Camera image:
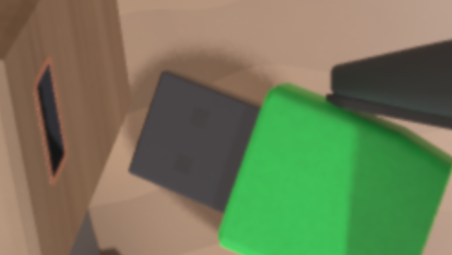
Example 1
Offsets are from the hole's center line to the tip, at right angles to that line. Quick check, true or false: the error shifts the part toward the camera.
True

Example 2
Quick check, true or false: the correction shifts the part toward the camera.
False

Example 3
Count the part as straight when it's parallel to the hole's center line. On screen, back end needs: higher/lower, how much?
Higher, 19.6°

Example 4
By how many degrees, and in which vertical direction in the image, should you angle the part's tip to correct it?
19.6° down

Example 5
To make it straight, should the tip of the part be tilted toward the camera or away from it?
The tip should be tilted 1.6° toward the camera.

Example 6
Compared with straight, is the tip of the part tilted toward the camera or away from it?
The tip is tilted 1.6° away from the camera.

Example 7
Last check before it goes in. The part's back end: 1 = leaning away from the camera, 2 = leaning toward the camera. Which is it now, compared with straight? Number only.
2
